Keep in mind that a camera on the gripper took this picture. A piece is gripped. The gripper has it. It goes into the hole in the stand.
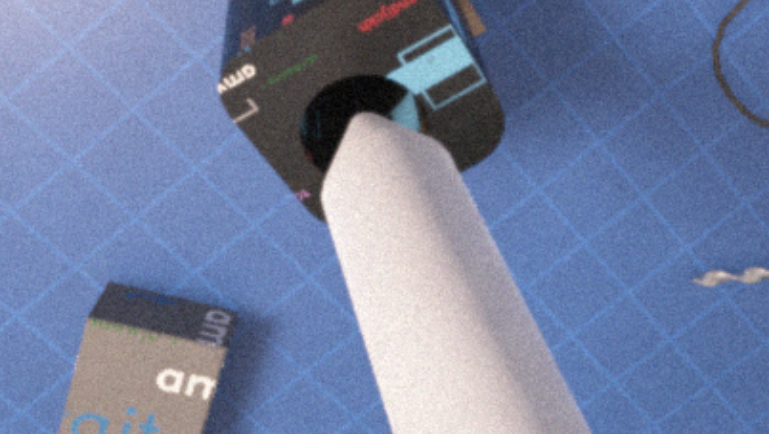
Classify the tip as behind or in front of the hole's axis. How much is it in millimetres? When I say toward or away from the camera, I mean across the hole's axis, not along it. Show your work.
Tip at [365, 125], hole at [365, 131]
Gap along the axis ≈ 4.7 mm
Pushed straight in, it lands at [363, 114]
Its miss has a component of 16.4 px toward the viewer
Scale that way ≈ 4.29 px/mm
Offset = 16.4 / 4.29 = 3.8 mm
Answer: 3.8 mm in front

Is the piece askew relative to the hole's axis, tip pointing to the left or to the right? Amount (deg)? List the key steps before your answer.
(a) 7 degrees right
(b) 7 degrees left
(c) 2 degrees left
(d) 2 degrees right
Tip at [365, 125]
50 mm back along its center line: [430, 285]
If it were straight, that would be at [387, 276]
The difference has a component of 40.9 px to the right
At about 6.34 px/mm, that's 40.9 / 6.34 = 6.5 mm
Its rear end leans asin(6.5 / 50) = 7° that way, so its tip points to the left
Answer: b

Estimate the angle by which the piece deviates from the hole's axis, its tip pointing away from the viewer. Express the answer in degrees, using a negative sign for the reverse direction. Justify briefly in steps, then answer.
Tip at [365, 125]
50 mm back along its center line: [430, 285]
If it were straight, that would be at [387, 276]
The difference has a component of 17.8 px away from the viewer
At about 4.96 px/mm, that's 17.8 / 4.96 = 3.6 mm
Its rear end leans asin(3.6 / 50) = 4° that way, so its tip points toward the viewer
Answer: -4

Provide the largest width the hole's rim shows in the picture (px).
129

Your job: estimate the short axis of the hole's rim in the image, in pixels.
110

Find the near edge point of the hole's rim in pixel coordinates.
[356, 74]

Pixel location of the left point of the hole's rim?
[300, 140]

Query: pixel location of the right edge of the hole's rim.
[428, 122]

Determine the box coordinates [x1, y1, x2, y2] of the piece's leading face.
[349, 112, 380, 138]

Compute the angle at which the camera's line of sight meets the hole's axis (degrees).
29

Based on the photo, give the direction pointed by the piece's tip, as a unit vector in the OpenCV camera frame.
[-0.36, -0.53, 0.77]

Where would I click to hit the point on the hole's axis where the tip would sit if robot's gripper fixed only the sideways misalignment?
[366, 142]

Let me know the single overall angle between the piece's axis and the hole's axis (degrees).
8

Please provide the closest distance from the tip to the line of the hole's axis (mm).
3.8
